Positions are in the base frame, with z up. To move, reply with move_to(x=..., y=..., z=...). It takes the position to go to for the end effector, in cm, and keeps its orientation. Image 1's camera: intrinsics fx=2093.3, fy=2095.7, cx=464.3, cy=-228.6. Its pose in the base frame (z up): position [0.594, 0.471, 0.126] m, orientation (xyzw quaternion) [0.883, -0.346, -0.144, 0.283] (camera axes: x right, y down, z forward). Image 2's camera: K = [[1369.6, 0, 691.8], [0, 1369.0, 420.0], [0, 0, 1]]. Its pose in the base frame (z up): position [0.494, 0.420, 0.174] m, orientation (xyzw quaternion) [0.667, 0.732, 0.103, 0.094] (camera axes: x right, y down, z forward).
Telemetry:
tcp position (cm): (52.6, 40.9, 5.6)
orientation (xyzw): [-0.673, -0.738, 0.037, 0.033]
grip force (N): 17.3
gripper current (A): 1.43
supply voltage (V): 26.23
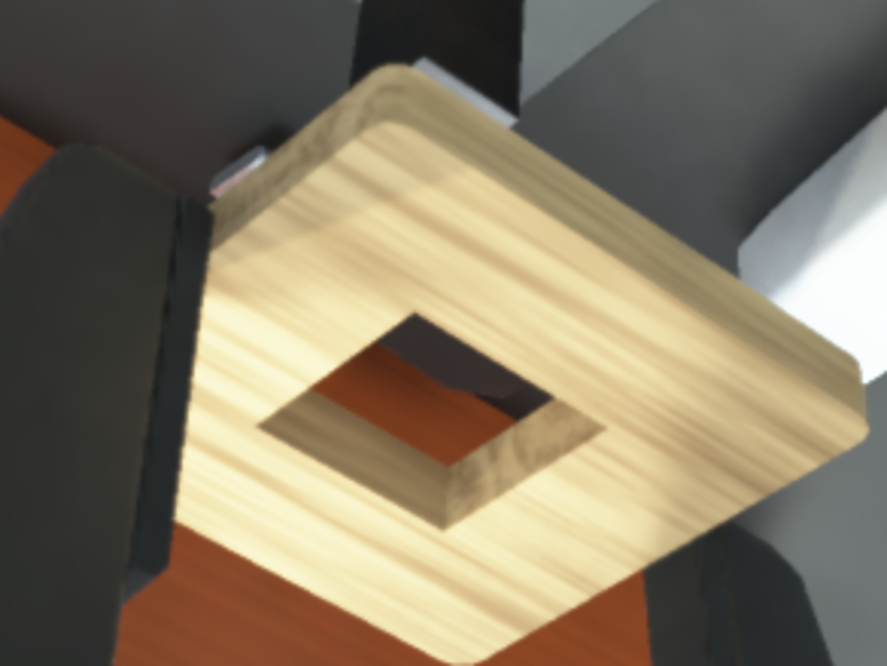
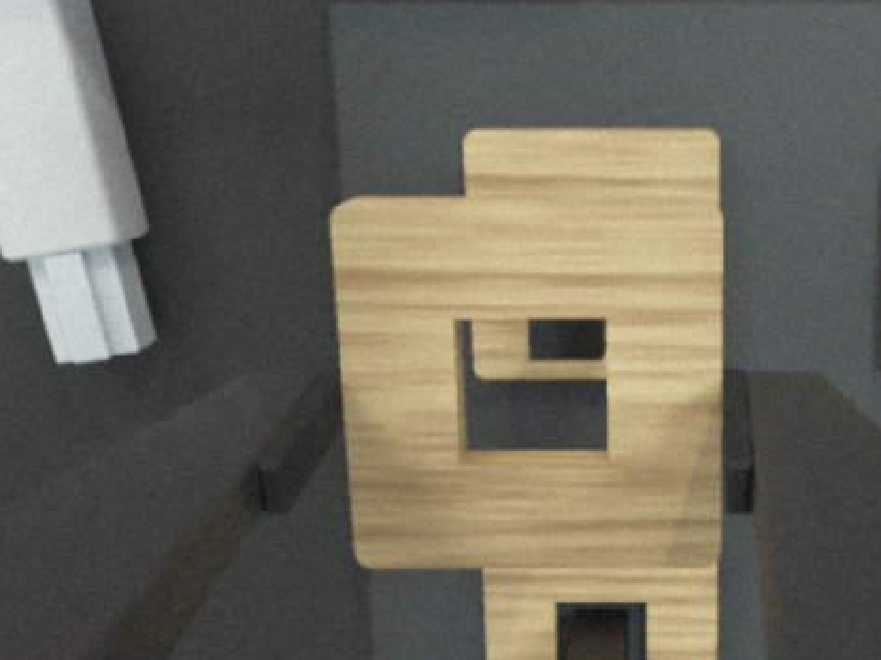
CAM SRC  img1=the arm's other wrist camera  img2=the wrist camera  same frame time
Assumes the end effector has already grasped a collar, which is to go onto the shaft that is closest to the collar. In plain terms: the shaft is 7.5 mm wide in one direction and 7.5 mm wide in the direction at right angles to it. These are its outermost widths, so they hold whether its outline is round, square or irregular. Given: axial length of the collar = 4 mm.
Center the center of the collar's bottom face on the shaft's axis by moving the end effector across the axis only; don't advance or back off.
move_to(x=52.5, y=41.0, z=5.6)
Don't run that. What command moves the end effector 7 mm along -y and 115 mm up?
move_to(x=52.6, y=40.2, z=17.1)
